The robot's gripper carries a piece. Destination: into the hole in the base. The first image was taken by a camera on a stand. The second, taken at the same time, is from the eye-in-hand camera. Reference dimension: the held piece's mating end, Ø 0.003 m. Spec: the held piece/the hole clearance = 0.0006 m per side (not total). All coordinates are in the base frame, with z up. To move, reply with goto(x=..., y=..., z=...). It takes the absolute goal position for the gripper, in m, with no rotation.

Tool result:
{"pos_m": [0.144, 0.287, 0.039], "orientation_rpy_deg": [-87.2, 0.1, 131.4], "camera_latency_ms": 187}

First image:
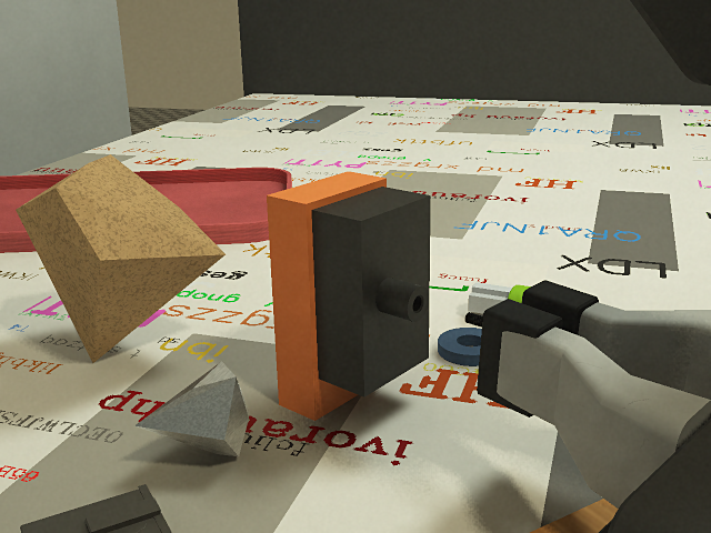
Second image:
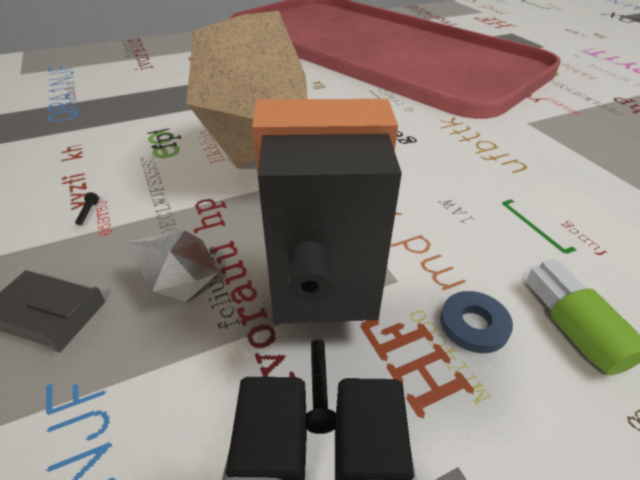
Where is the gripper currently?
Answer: [0.144, 0.287, 0.039]
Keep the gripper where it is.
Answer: goto(x=0.144, y=0.287, z=0.039)
